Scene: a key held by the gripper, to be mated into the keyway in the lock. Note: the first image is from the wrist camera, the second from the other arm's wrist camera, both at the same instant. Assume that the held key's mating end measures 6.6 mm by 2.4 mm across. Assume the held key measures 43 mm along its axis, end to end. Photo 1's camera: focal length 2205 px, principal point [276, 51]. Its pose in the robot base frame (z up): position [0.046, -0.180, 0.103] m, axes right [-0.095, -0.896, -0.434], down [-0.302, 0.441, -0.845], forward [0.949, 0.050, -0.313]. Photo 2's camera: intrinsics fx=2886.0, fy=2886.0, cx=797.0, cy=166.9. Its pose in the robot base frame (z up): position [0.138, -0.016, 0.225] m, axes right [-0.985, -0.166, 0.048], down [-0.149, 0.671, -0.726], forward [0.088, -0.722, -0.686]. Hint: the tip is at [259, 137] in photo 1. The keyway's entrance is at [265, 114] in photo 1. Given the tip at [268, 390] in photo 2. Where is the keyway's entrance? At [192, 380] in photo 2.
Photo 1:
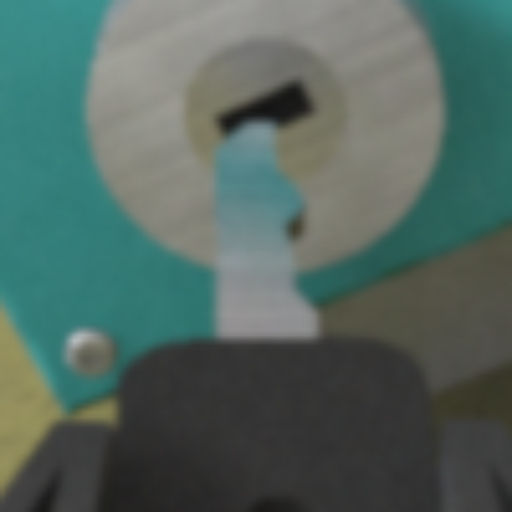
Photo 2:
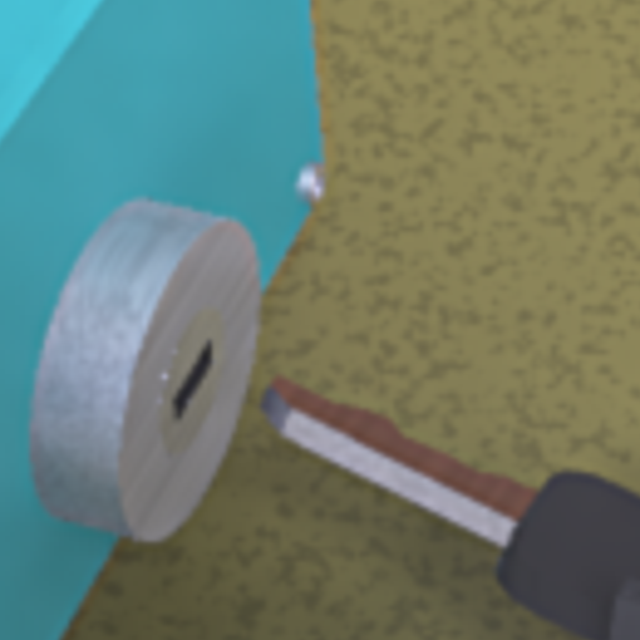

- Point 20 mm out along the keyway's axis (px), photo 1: [264, 224]
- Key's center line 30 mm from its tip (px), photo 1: [273, 428]
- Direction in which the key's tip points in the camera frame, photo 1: [-0.03, -0.58, 0.82]
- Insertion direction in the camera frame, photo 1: [0.00, -0.35, 0.94]
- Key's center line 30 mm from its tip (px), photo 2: [594, 554]
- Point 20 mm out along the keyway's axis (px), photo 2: [419, 437]
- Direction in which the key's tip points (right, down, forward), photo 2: [-0.90, -0.44, 0.05]
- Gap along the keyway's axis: 6.8 mm
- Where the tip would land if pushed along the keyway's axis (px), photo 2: [191, 371]
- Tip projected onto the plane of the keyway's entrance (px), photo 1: [260, 103]

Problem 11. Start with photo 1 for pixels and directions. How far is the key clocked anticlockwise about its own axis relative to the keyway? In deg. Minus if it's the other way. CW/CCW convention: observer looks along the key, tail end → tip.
-26

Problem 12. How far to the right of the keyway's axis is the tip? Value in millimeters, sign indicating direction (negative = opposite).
-0.4

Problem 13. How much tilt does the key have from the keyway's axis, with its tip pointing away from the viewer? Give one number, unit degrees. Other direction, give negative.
-15

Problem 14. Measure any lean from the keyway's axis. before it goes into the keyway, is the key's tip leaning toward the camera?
yes

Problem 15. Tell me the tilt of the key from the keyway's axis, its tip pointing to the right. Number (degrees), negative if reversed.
-2

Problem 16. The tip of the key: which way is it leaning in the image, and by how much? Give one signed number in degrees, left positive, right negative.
2°
